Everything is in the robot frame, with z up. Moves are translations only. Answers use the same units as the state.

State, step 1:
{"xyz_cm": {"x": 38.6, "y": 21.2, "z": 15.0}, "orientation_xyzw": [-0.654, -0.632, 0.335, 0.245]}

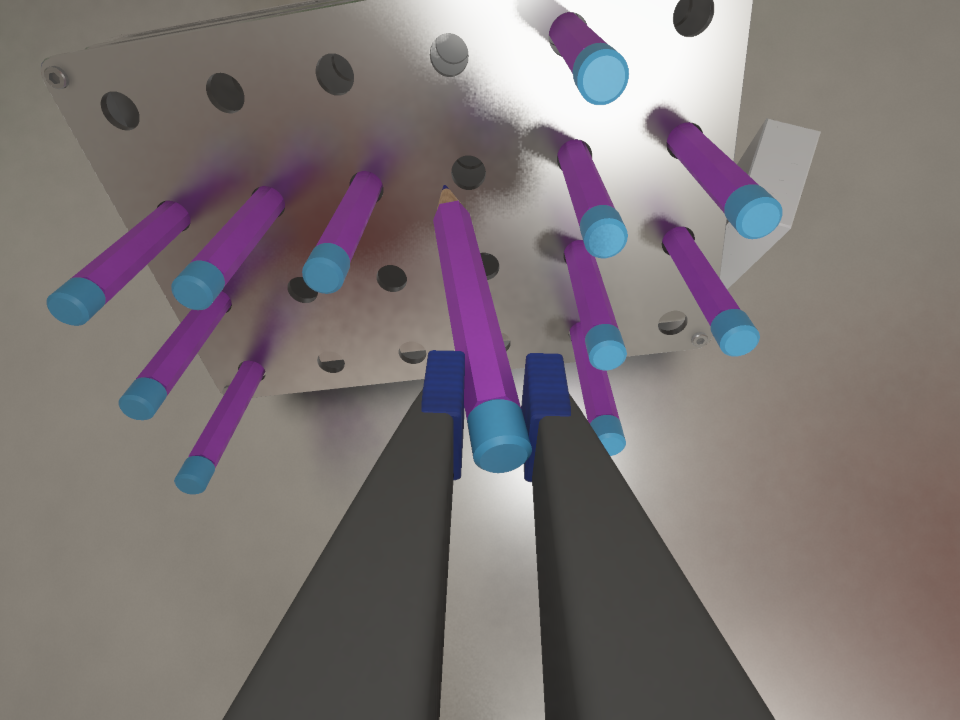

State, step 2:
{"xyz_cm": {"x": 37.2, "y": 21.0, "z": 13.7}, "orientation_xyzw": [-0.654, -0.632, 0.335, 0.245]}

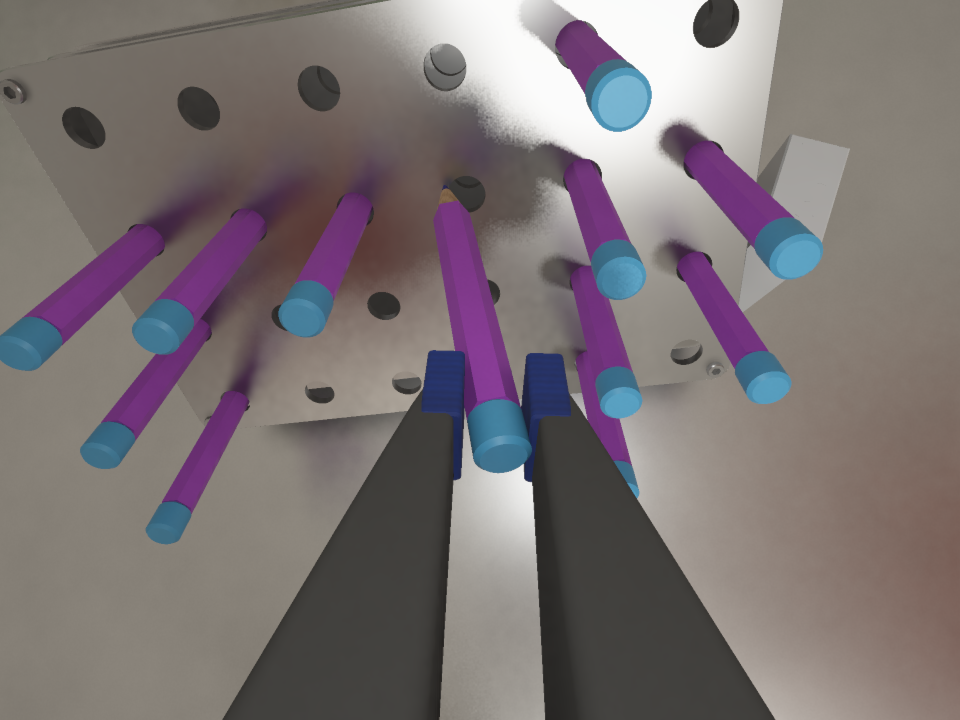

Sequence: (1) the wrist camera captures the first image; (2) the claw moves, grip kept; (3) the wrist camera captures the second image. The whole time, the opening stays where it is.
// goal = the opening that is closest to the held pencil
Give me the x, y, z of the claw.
{"x": 37.2, "y": 21.0, "z": 13.7}
